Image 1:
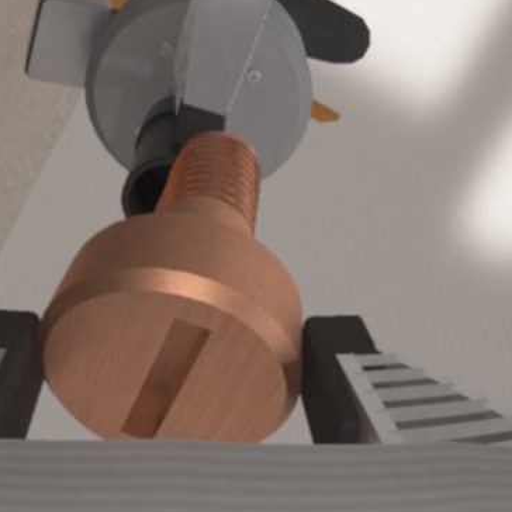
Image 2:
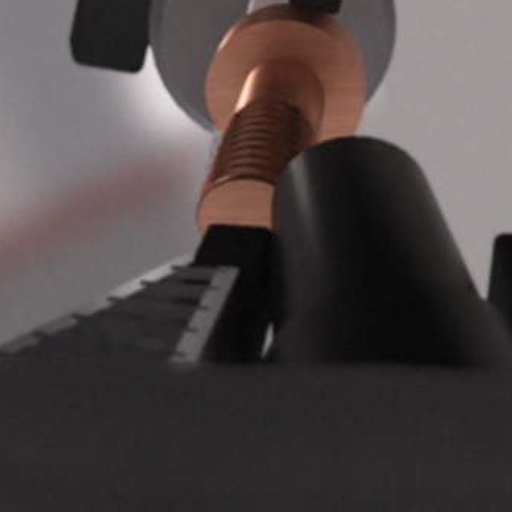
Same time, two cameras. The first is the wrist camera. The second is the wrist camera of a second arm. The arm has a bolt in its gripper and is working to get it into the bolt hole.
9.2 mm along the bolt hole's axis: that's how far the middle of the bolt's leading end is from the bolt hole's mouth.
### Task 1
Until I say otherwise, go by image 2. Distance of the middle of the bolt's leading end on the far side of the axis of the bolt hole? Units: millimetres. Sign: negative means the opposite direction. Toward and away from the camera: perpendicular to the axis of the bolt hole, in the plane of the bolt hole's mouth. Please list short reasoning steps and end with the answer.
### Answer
Image 2: tip at [251, 225], bolt hole at [351, 208]
Image 1: tip at [218, 168], bolt hole at [168, 202]
Let g be the gap along the axis, d the offset away from image 2's camera, and s the offset to the right in image 2
s ≈ -16.2 mm
In image 2 it looks 0.4 mm out along the axis: 0.5 g - 0.85 d - 0.14 s = 0.4
In image 1 it looks 9.7 mm across the axis (right is positive): 0.99 d - 0.14 s = 9.7
Solving: g = 9.0 mm, d = 7.5 mm
=> 7.5
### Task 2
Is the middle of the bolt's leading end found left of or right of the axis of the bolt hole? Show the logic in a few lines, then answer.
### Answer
Tip at [251, 225], bolt hole at [351, 208]
Gap along the axis ≈ 9.2 mm
Pushed straight in, it lands at [249, 256]
Its miss has a component of 105.7 px left
Scale that way ≈ 6.54 px/mm
Offset = 105.7 / 6.54 = 16.2 mm
=> Left
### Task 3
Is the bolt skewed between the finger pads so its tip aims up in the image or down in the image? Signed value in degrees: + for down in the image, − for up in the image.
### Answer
10
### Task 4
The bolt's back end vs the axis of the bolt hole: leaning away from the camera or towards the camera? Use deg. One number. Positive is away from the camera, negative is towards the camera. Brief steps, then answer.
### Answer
Tip at [251, 225]
50 mm back along its center line: [283, 101]
If it were straight, that would be at [258, 115]
The difference has a component of 13.9 px towards the camera
At about 4.01 px/mm, that's 13.9 / 4.01 = 3.5 mm
Its back end leans asin(3.5 / 50) = 4° that way, so its tip points away from the camera
=> -4
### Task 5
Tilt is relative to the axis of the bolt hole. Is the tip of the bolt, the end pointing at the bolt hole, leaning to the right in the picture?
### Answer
No
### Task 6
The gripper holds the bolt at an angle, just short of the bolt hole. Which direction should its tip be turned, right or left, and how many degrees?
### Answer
Right, 7 degrees
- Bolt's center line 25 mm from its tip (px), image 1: [204, 225]
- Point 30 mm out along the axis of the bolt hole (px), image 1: [157, 261]
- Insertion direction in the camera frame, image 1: [0.08, -0.33, 0.94]
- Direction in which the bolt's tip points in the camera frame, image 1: [0.18, -0.41, 0.89]
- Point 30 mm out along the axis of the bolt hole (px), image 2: [335, 131]
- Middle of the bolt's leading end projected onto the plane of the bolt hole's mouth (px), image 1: [218, 155]
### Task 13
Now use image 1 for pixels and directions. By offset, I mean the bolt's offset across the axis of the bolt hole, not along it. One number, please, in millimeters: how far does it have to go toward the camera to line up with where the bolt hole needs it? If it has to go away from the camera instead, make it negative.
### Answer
-14.1 mm
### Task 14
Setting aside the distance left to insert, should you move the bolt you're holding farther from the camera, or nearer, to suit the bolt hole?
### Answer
Farther
